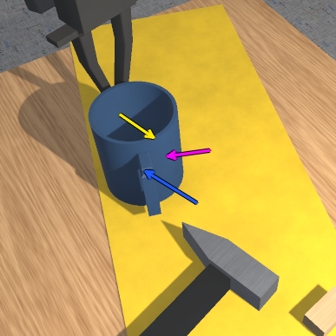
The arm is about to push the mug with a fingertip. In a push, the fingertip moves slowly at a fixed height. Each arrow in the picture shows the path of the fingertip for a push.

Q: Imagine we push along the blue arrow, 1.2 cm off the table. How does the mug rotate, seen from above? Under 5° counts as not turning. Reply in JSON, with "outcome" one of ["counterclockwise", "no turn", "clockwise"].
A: {"outcome": "no turn"}
